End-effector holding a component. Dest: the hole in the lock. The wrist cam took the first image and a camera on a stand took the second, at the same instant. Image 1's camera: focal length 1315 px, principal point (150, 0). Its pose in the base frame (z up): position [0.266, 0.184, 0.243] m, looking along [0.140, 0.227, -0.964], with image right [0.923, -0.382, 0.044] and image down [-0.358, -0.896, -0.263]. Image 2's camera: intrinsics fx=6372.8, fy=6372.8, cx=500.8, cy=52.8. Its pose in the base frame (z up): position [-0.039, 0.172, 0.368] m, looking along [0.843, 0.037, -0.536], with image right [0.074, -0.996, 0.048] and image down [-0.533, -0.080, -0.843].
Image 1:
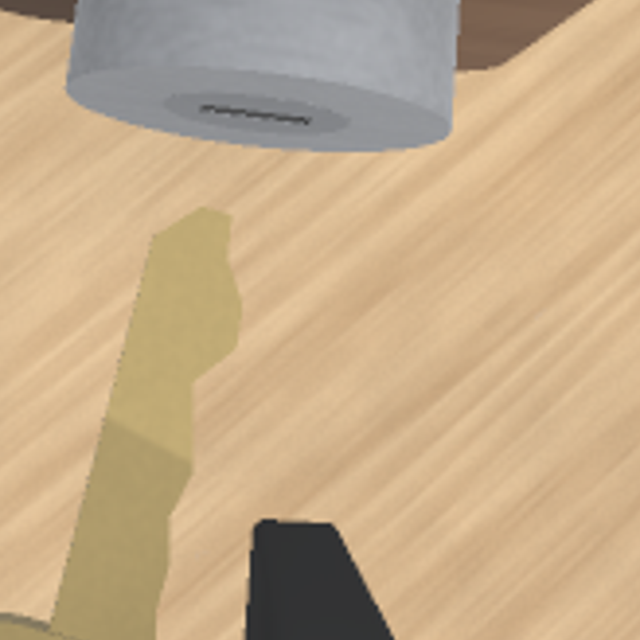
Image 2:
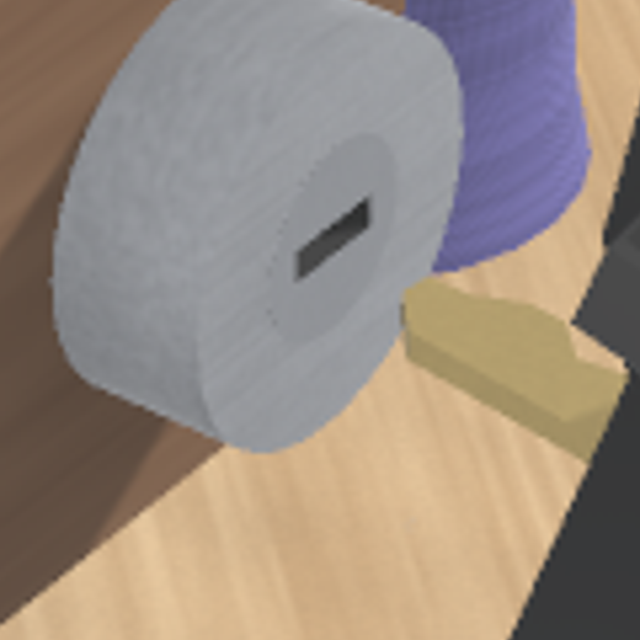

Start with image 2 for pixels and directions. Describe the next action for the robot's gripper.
Swing the component's tail end 5.7° toward the top of the picture and 5.7° further from the camera, pivoting on its tip. Move the component 1 mm toward the top of the picture and 2 mm further from the camera. Then push it straight in.
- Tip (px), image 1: (215, 211)
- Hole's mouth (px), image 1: (255, 114)
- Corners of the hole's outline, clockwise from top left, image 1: (202, 104), (312, 118), (307, 124), (199, 110)
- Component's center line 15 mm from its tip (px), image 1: (161, 421)
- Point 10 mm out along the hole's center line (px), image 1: (241, 250)
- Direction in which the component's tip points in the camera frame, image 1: [0.26, -0.93, 0.25]
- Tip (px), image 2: (414, 298)
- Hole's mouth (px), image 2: (333, 238)
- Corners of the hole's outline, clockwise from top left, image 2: (296, 251), (372, 192), (370, 225), (295, 284)
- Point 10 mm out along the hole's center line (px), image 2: (468, 295)
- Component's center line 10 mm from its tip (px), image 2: (537, 368)
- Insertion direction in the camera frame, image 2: [-0.83, -0.33, 0.45]
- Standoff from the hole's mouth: 7 mm
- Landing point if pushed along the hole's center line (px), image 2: (313, 255)
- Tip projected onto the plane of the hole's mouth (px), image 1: (226, 110)
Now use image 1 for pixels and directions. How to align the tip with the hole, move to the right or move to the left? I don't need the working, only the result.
Right
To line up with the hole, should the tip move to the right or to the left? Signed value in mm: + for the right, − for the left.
2
